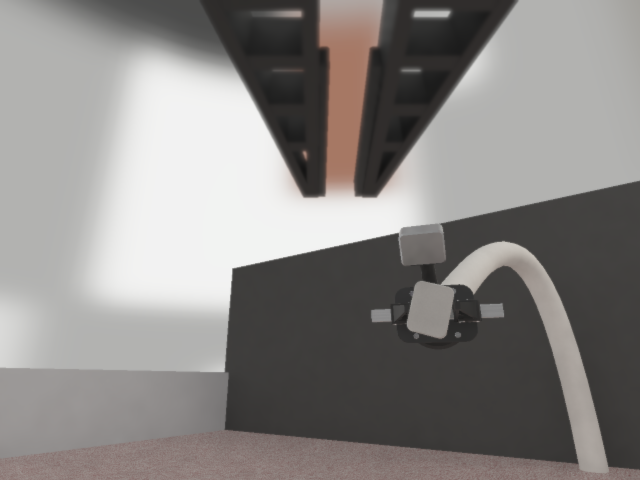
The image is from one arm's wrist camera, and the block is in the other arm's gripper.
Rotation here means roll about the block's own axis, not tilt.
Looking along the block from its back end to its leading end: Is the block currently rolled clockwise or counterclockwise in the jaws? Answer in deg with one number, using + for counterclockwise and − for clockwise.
+17

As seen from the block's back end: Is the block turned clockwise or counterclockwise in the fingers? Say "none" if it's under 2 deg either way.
counterclockwise

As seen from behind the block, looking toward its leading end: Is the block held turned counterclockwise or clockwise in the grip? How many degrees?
counterclockwise, 17 deg

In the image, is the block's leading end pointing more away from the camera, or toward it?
toward
